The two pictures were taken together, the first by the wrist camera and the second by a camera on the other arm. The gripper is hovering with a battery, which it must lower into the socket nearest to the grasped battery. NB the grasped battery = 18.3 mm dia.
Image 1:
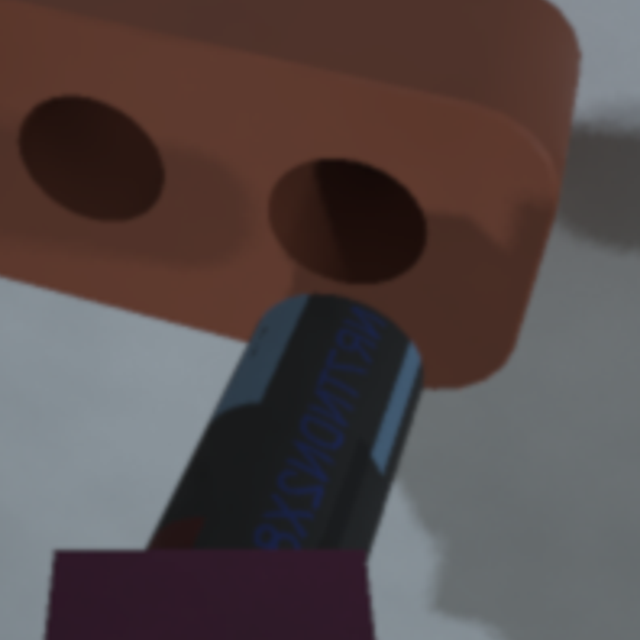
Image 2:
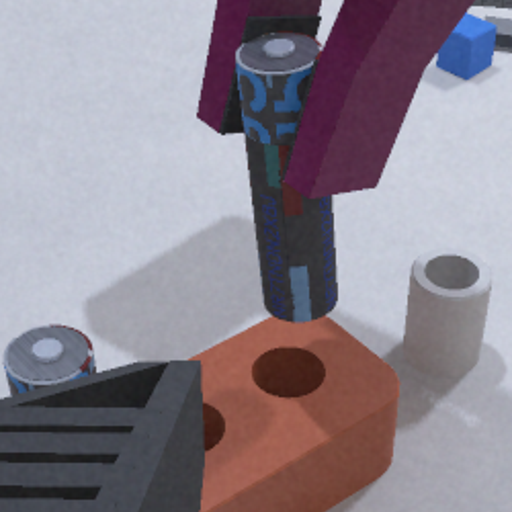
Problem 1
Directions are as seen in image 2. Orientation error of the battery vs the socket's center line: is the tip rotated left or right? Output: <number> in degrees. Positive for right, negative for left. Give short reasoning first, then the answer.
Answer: Tip at (300, 299)
50 mm back along its center line: (284, 116)
If it were straight, that would be at (304, 119)
The difference has a component of 19.3 px left
At about 4.67 px/mm, that's 19.3 / 4.67 = 4.1 mm
Its back end leans asin(4.1 / 50) = 5° that way, so its tip points right
Answer: +5

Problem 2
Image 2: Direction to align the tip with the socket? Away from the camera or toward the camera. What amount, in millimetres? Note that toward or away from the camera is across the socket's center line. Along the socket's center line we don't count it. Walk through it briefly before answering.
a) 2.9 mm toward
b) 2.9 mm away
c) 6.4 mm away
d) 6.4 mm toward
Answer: Image 2: tip at (300, 299), socket at (288, 371)
Image 1: tip at (337, 361), socket at (346, 223)
Let g be the gap along the axis, d the offset away from image 2's camera, and s the offset to the right in image 2
s ≈ 2.8 mm
In image 2 it looks 17.6 mm out along the axis: 0.72 g + 0.69 d = 17.6
In image 1 it looks 13.8 mm out along the axis: 0.67 g - 0.63 d + 0.4 s = 13.8
Solving: g = 21.7 mm, d = 2.9 mm
Answer: a

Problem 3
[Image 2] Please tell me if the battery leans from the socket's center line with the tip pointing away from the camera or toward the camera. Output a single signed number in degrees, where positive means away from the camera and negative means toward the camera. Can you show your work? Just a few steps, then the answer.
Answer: If it were straight, the battery would be seen about 50° from end-on
It's seen about 52° from end-on
Its back end leans 52 - 50 = 2° away from the camera, so its tip points toward the camera
Answer: -2
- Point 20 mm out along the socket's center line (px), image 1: (303, 343)
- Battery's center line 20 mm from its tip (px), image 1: (280, 501)
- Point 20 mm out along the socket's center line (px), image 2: (289, 312)
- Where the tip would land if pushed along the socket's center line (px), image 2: (299, 364)
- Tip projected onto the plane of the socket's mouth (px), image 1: (379, 229)
